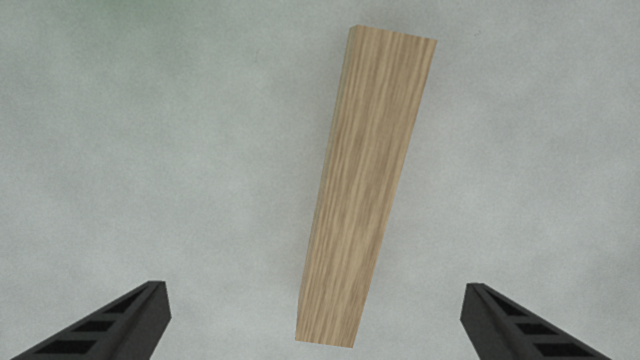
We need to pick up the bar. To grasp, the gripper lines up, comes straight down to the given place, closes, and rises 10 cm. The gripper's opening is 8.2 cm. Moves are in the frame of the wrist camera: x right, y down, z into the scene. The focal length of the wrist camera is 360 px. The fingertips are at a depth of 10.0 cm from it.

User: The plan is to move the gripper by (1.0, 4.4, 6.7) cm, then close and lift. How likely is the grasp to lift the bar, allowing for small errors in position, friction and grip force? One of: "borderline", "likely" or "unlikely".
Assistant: unlikely

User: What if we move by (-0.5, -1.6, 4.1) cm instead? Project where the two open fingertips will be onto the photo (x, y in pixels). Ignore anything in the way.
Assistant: (201, 222) and (409, 224)

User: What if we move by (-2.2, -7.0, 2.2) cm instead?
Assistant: (130, 73) and (371, 76)

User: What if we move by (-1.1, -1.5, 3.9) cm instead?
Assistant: (182, 226) and (394, 228)

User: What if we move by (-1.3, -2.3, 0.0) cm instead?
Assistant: (121, 218) and (415, 221)

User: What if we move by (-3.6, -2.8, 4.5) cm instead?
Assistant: (127, 193) and (330, 195)

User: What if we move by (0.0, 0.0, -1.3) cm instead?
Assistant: (146, 317) and (484, 319)
